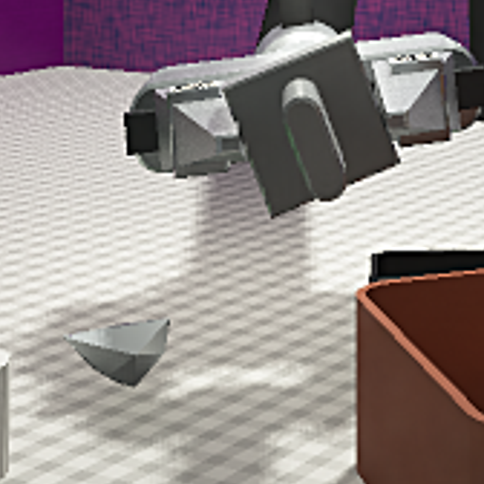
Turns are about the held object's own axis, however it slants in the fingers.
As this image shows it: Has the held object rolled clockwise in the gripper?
no
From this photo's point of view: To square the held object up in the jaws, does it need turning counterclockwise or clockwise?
clockwise
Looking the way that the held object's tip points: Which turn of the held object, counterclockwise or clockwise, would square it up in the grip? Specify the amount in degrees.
15° counterclockwise
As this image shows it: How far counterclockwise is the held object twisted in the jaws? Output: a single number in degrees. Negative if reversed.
15
